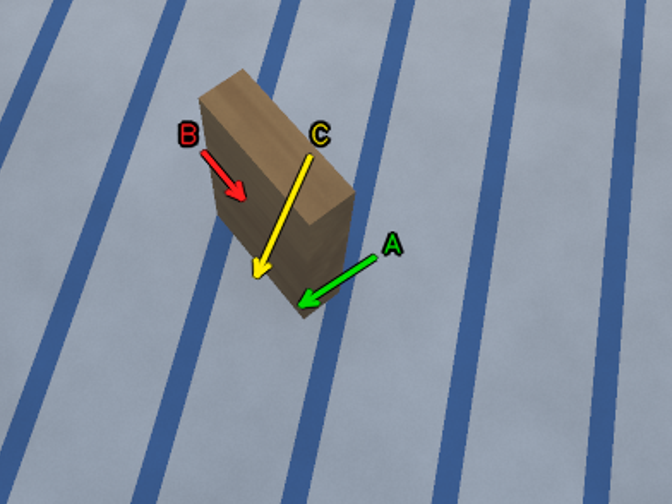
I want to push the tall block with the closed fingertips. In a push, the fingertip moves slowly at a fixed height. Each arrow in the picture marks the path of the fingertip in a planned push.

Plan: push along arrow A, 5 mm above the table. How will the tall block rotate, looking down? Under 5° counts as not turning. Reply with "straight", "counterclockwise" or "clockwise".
clockwise
